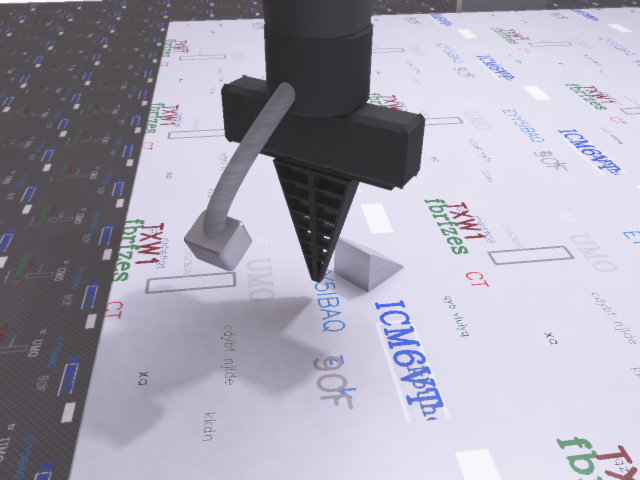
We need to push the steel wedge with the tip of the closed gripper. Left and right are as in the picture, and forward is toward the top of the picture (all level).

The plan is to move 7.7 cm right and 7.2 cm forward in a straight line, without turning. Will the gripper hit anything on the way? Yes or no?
Yes
